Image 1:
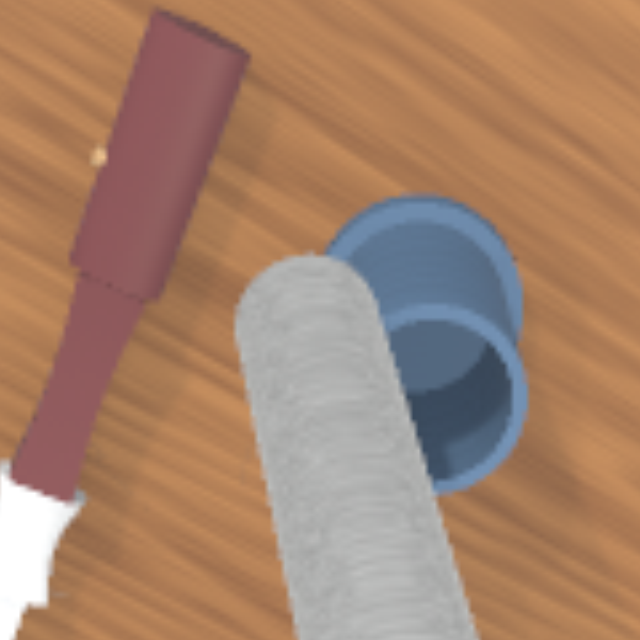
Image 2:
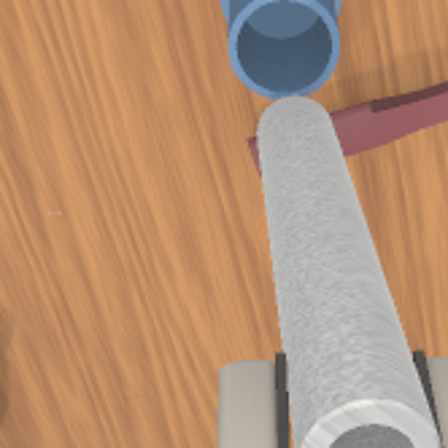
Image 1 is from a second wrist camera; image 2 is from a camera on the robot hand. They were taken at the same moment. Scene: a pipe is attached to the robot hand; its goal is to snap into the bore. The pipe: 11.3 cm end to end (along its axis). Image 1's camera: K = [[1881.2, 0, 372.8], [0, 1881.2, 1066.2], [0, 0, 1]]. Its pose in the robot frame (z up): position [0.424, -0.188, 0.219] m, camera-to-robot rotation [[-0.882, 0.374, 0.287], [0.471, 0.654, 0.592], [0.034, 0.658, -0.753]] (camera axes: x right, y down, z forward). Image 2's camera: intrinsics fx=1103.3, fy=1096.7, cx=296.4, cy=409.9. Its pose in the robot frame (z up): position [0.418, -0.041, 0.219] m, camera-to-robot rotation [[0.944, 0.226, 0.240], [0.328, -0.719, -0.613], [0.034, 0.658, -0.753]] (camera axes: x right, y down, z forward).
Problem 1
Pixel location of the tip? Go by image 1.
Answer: (306, 324)

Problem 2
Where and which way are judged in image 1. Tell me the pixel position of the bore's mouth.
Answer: (430, 403)

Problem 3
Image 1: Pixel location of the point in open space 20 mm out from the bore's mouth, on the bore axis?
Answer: (442, 485)

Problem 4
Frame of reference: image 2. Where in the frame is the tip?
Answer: (295, 133)

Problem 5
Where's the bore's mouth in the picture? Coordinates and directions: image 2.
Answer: (284, 47)

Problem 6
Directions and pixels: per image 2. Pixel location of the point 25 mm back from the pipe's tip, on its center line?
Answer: (304, 176)

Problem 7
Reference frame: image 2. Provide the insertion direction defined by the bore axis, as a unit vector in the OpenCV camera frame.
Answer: [-0.03, -0.66, 0.75]

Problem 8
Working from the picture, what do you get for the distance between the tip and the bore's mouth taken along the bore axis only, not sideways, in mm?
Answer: 2.8

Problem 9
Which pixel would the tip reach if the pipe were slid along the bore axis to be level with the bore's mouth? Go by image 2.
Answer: (294, 127)

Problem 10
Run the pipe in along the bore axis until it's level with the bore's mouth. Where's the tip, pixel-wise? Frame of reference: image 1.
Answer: (306, 314)

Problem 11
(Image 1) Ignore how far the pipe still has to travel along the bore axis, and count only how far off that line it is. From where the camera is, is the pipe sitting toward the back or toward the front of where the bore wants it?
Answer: front

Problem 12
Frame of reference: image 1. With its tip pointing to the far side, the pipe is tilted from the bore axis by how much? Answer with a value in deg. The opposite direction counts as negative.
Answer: -9

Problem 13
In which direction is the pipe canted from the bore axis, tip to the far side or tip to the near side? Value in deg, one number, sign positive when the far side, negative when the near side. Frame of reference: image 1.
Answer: -9

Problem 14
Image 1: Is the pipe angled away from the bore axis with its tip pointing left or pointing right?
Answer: left

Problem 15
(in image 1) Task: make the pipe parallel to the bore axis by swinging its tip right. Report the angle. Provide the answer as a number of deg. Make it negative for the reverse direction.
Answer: 6

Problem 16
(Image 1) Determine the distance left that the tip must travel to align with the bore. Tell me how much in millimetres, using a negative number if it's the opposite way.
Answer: -11.7

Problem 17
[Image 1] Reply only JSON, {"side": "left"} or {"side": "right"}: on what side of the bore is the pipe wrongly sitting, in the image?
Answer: {"side": "left"}

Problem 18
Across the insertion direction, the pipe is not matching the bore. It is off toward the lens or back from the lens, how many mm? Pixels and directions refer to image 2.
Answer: Back from the lens, 15.5 mm.

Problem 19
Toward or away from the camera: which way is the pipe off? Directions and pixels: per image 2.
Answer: Away from the camera
